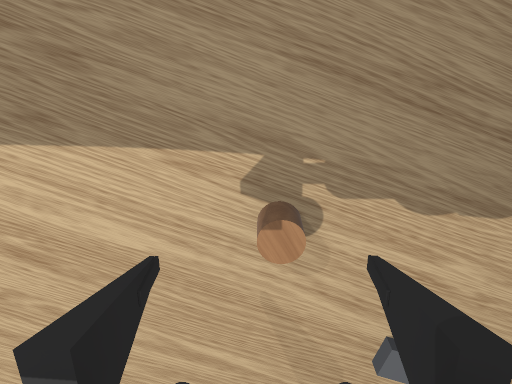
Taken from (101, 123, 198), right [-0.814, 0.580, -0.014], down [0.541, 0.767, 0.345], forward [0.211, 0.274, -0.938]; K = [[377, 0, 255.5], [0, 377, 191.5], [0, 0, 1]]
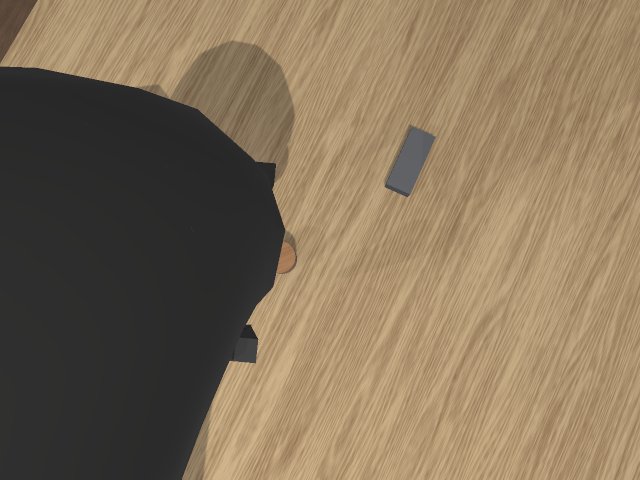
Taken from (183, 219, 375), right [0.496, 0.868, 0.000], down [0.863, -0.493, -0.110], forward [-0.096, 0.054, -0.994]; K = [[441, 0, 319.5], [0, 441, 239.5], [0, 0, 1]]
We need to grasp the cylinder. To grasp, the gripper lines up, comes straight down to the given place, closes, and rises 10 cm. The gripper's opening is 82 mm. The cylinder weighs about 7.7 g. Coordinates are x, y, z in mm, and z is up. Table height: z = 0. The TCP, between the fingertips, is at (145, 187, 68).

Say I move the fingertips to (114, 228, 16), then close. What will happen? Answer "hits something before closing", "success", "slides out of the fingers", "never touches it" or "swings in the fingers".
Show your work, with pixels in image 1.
Open fingertips: (277, 237) and (431, 236)
Their height above the table: 16 mm
Way in: a finger hits the cylinder at (276, 240).
Answer: hits something before closing

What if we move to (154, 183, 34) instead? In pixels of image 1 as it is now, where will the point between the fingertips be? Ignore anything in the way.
(242, 229)

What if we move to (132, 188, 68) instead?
(292, 248)

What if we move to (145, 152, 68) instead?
(209, 195)
